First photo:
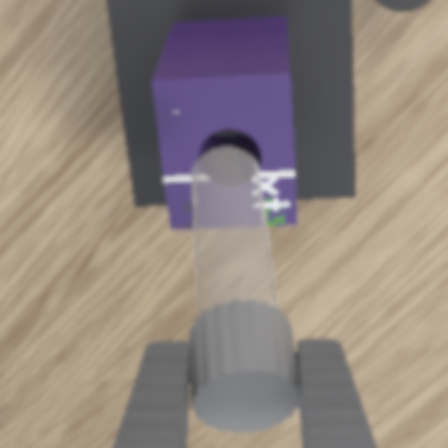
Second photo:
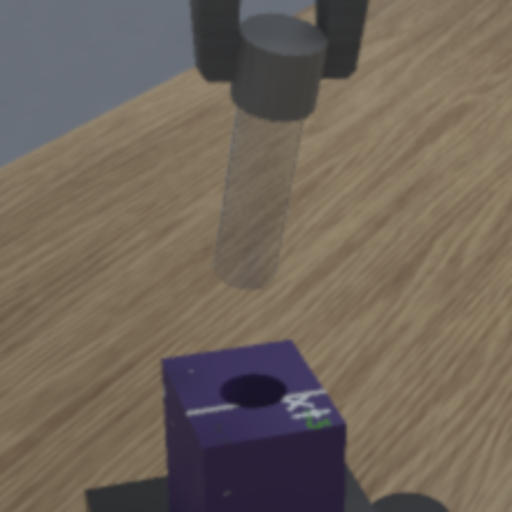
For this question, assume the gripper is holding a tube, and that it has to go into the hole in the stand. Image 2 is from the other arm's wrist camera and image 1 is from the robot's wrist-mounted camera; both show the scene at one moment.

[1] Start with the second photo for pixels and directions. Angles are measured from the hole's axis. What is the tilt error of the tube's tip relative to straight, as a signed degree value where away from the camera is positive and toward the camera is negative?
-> +11°

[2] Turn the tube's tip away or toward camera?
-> toward
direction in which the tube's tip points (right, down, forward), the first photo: [-0.05, -0.61, 0.79]

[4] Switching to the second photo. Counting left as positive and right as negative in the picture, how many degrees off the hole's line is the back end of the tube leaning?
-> -9°

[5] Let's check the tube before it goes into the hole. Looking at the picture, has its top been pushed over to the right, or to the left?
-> Right
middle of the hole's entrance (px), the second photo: x=253, y=390
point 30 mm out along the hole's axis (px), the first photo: x=222, y=231
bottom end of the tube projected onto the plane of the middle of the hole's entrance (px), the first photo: x=230, y=122
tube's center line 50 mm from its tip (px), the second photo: x=282, y=41

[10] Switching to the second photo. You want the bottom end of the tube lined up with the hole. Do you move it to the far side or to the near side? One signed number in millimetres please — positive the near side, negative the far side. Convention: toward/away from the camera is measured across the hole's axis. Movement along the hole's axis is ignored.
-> 8

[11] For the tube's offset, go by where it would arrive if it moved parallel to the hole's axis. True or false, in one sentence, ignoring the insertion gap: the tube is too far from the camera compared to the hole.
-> True, it is too far from the camera.
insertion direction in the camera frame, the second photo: [-0.02, 0.88, 0.48]
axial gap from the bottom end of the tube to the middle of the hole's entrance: 22 mm
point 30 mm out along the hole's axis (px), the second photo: x=251, y=253
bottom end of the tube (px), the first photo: x=225, y=171
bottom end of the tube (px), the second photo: x=244, y=272

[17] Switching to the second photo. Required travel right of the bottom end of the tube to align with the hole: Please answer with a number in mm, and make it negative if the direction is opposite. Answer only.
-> 1

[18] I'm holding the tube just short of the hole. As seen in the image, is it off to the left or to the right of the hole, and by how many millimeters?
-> To the left, 1 mm
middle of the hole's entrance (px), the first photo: x=230, y=157
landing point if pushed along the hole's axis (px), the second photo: x=246, y=370

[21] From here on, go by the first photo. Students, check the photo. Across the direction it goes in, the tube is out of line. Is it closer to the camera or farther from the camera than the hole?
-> Closer
